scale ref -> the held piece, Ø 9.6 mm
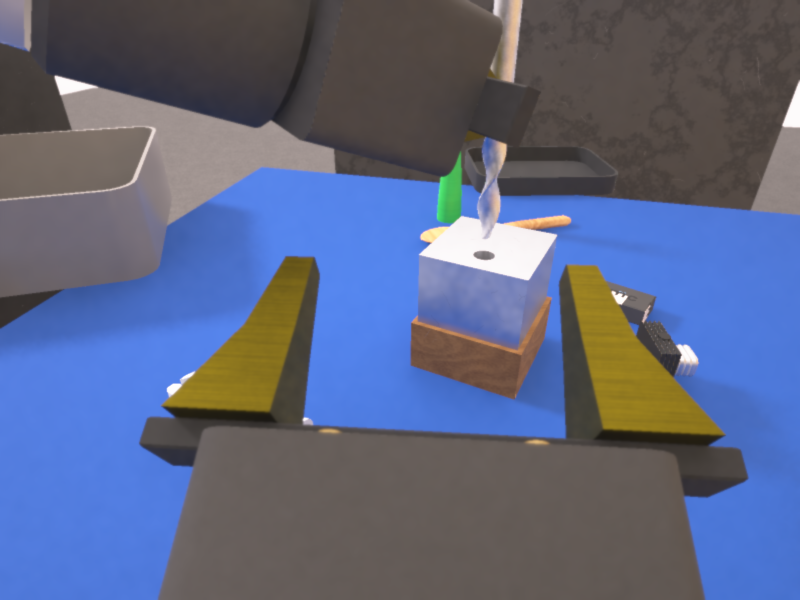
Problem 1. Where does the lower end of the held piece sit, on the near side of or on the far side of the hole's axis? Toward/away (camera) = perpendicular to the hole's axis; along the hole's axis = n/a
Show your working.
Lower end at [486, 235], hole at [484, 255]
Gap along the axis ≈ 11.1 mm
Pushed straight in, it lands at [483, 257]
Its miss has a component of 2.5 px to the near side
Scale that way ≈ 0.99 px/mm
Offset = 2.5 / 0.99 = 2.5 mm
=> Near side
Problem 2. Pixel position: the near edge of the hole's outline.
[483, 260]
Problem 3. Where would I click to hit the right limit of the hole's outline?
[495, 256]
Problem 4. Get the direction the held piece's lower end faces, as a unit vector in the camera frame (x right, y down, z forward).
[0.00, 0.85, 0.52]
